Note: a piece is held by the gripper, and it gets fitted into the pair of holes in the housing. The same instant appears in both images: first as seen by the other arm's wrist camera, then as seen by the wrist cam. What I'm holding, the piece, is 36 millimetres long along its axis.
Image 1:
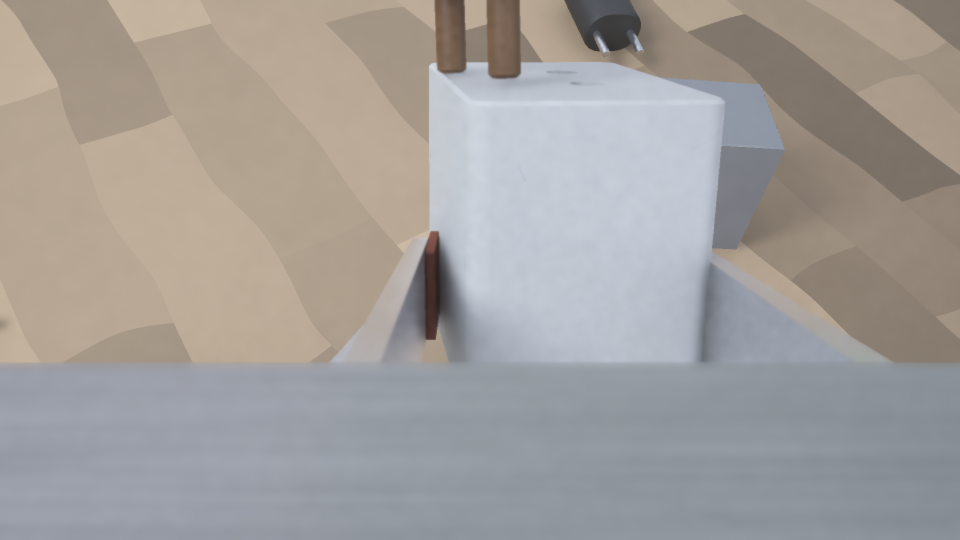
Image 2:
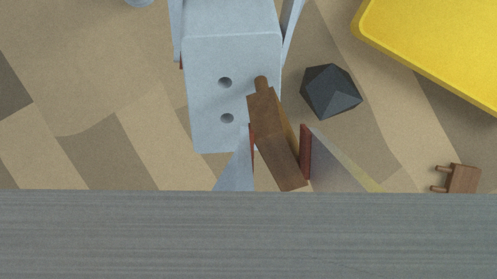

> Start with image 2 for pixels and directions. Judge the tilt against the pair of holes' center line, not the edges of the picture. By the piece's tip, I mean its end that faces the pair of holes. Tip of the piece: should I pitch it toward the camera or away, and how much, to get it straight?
Away, 2°

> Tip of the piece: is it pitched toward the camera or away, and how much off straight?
Toward, 2°

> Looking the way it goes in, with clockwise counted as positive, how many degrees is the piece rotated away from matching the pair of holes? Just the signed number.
-20

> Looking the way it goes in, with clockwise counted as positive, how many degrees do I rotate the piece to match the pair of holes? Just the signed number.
+20

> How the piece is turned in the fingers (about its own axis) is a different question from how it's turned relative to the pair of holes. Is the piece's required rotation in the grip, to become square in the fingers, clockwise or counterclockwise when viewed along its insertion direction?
Clockwise

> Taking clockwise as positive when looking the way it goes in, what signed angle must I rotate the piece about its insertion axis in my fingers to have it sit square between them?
22°

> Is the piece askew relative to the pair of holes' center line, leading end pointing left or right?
left

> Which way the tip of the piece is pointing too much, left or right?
It points too much to the left.

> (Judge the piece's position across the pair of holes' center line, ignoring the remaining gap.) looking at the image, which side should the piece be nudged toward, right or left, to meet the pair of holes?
left

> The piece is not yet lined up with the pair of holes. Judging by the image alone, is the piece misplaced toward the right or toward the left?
Toward the right
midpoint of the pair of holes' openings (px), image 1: [573, 77]
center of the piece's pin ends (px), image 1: [476, 75]
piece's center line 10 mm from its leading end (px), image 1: [475, 10]
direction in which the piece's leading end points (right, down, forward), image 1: [0.03, 0.96, 0.27]
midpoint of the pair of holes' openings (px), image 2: [226, 101]
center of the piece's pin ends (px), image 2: [268, 96]
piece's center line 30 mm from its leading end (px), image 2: [279, 151]
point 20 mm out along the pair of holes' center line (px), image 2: [228, 135]
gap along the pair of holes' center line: 0.7 mm
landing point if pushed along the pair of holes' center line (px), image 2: [267, 95]
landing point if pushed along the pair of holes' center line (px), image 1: [476, 79]

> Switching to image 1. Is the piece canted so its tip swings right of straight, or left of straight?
Right

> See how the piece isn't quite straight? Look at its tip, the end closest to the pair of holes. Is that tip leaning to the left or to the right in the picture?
Right
